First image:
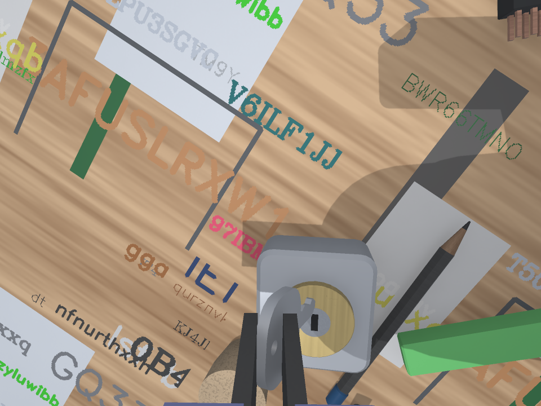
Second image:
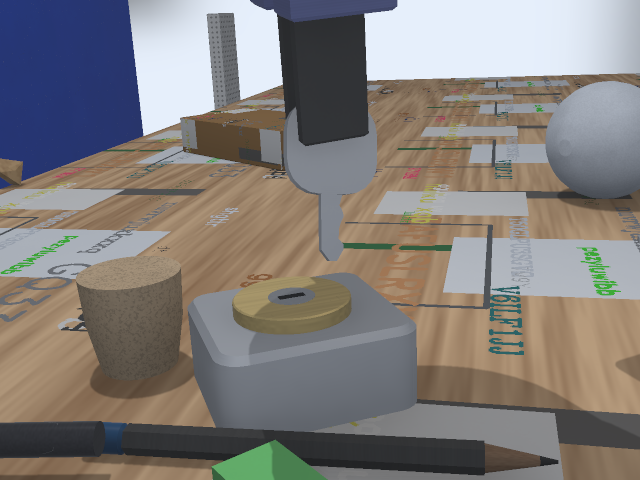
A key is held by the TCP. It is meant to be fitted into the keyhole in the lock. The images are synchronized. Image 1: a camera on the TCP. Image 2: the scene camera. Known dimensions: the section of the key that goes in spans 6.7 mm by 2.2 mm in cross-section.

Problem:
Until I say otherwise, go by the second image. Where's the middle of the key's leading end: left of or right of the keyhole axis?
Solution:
Right
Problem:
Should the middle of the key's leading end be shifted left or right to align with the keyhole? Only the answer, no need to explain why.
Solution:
Left
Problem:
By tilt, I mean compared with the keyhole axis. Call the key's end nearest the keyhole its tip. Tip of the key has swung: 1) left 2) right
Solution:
1
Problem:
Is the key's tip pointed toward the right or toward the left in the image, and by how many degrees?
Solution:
Toward the left, 2°
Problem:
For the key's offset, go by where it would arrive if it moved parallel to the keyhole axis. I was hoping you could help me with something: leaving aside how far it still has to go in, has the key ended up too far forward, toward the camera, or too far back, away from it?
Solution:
back
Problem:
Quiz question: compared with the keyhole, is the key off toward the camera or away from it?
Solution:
Away from it
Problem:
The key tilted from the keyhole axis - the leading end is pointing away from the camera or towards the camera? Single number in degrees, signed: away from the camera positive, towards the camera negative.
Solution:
-18
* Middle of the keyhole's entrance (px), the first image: (314,322)
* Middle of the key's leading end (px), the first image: (312,302)
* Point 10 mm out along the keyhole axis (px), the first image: (314,336)
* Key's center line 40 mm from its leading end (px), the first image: (266,348)
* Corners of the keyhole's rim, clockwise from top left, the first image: (311,313), (318,314), (317,331), (310,330)
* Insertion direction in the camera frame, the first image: [0.14, -0.19, 0.97]
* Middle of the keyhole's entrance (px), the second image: (291,296)
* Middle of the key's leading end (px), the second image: (332,261)
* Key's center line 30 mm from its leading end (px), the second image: (330,150)
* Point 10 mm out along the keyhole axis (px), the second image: (289,260)
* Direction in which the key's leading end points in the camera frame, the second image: [0.01, 1.00, -0.03]
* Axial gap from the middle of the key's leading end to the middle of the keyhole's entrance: 7.6 mm
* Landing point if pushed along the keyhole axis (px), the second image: (333,287)
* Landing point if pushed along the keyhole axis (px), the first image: (312,293)
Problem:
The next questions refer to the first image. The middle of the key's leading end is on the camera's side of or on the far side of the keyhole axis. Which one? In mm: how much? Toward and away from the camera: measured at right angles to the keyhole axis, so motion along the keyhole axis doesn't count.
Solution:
Camera's side, 12.3 mm
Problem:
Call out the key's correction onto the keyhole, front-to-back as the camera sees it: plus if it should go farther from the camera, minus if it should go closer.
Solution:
+12.3 mm
